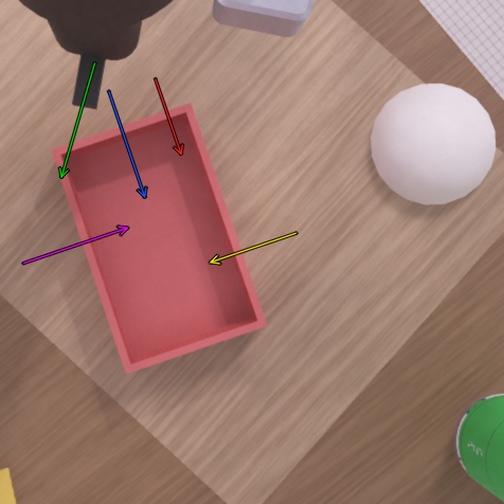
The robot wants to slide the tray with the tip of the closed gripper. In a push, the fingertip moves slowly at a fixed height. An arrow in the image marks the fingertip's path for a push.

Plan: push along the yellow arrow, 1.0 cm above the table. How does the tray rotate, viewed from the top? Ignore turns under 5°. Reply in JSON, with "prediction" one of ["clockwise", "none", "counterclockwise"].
{"prediction": "clockwise"}
